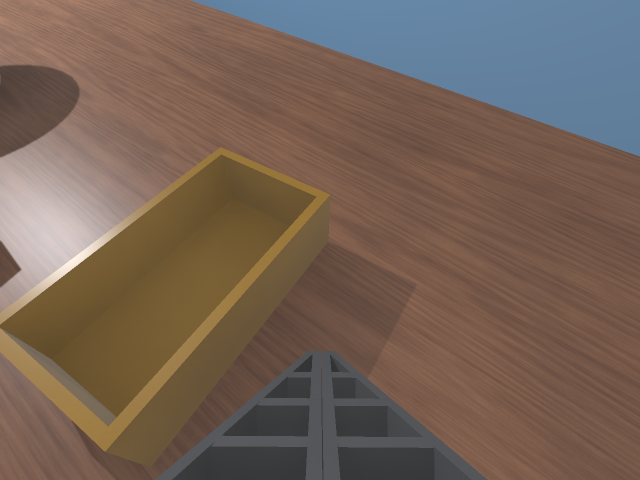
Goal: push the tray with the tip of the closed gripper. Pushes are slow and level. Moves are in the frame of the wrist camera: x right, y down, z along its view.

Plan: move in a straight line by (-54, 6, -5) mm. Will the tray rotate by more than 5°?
Yes

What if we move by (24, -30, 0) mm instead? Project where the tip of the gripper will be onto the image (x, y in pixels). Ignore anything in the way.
(391, 268)

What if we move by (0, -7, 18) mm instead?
(320, 323)
